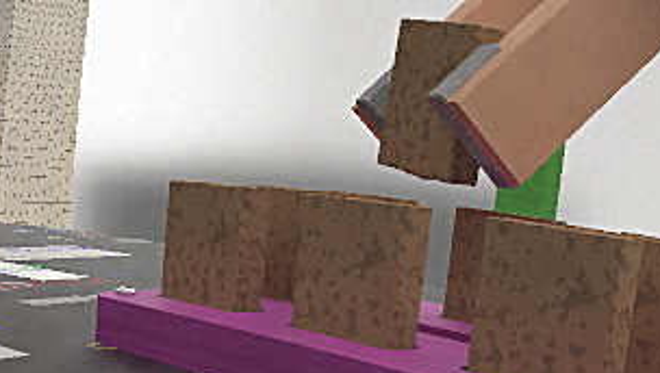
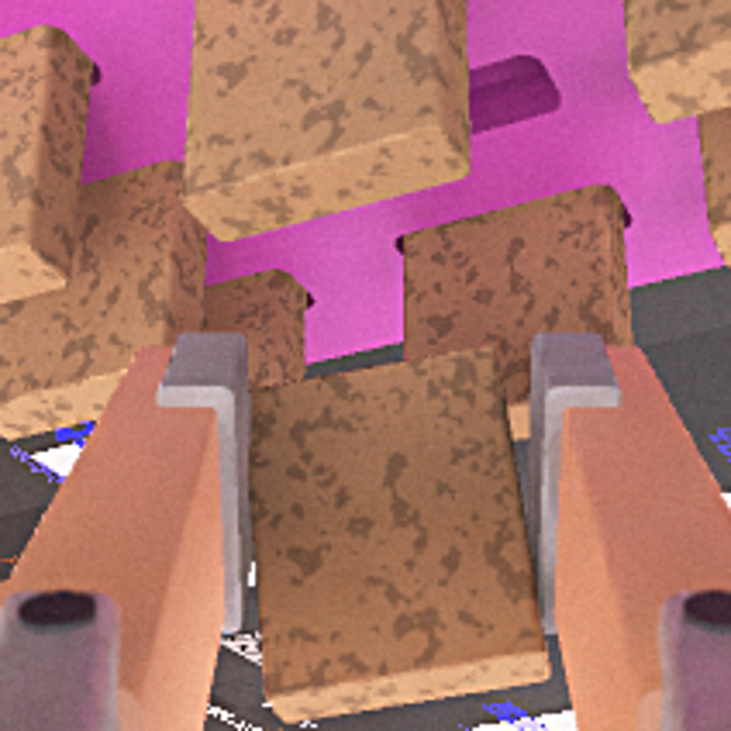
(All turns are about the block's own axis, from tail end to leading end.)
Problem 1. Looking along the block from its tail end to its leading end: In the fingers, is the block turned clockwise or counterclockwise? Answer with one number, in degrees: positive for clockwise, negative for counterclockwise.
-10
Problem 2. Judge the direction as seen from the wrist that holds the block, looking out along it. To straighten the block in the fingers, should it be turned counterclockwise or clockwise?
Clockwise
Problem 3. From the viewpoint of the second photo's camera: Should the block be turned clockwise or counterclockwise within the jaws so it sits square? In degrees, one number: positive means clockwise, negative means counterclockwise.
+10
